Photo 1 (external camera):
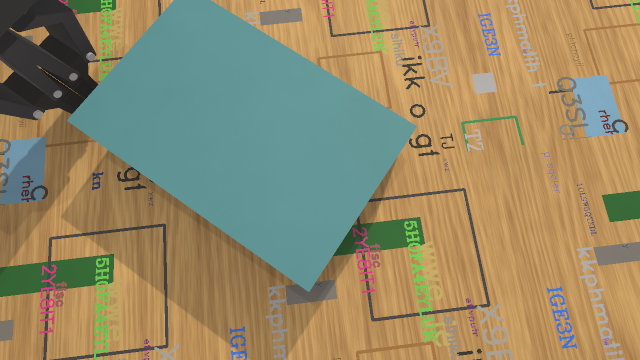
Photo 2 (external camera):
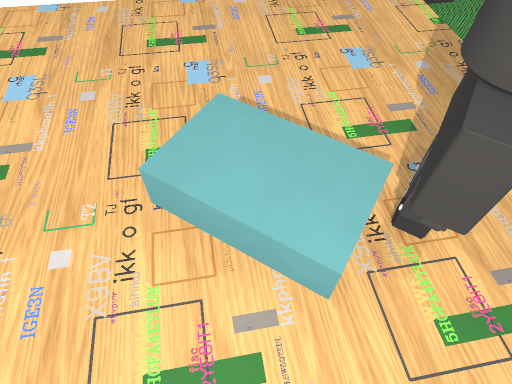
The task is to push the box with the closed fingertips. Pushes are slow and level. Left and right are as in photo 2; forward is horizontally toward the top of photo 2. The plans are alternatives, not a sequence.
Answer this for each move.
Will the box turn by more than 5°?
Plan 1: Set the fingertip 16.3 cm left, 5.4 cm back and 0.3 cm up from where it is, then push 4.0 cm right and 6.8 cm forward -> No.
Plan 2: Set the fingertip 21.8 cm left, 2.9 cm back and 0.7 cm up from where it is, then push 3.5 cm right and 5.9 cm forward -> Yes.
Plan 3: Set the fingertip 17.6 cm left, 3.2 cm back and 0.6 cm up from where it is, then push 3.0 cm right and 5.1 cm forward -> Yes.
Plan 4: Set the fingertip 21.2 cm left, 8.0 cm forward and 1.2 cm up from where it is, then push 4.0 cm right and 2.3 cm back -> No.
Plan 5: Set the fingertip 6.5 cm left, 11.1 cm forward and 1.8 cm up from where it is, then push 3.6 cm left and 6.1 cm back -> No.
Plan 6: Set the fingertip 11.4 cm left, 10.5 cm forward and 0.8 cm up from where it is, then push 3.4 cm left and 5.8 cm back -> Yes.
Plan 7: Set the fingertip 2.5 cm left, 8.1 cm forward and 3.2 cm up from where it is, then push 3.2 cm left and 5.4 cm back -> Yes.
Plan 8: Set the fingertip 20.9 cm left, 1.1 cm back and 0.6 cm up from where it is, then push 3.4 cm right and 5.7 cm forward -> Yes.
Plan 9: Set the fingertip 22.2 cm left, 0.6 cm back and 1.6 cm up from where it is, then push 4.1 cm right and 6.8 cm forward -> Yes.
